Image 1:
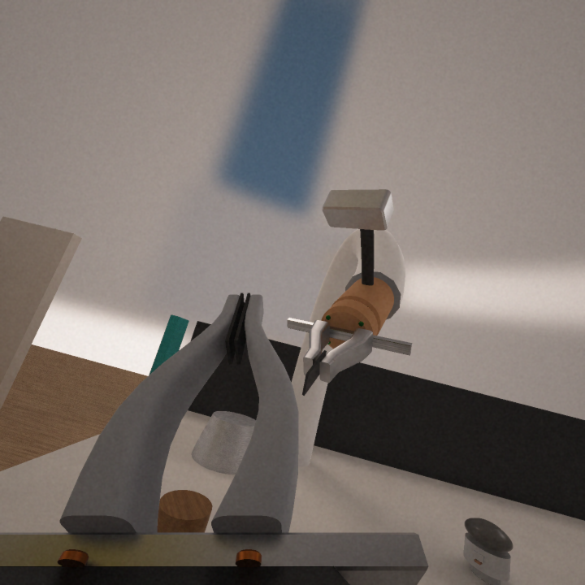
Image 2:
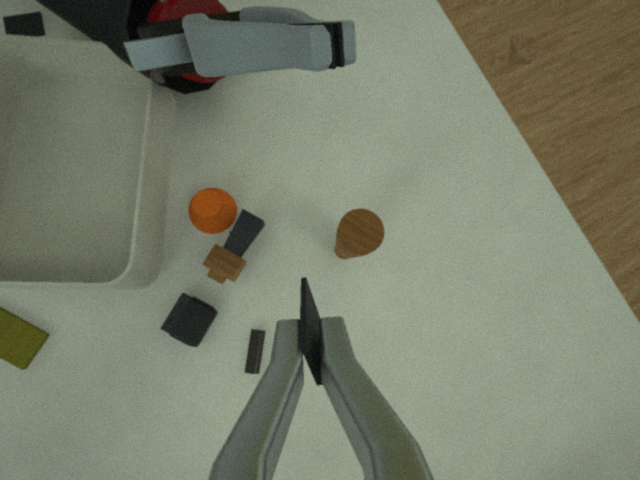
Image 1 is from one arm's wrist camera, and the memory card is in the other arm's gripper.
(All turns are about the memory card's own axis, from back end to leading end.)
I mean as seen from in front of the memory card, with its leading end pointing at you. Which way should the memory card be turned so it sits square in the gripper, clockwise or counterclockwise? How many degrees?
13° counterclockwise

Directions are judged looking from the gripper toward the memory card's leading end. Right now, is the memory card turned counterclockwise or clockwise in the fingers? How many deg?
13° counterclockwise

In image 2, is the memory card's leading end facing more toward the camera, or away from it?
away

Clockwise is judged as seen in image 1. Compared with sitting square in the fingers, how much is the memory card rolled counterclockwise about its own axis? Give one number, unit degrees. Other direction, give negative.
-13
